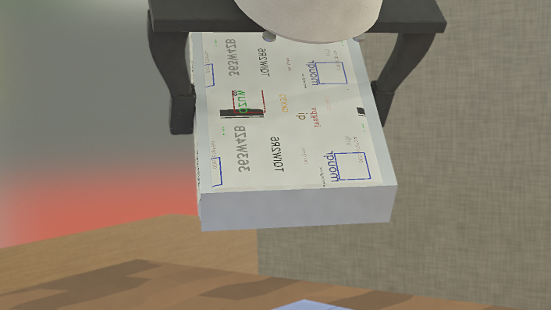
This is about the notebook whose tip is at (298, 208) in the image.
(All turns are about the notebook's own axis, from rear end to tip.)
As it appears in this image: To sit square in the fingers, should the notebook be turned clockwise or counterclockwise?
clockwise
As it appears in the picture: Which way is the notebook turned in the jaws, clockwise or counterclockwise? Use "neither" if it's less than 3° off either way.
counterclockwise
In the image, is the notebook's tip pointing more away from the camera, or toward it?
toward
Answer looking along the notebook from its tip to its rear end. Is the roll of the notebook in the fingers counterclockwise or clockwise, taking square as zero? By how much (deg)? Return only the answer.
5° counterclockwise
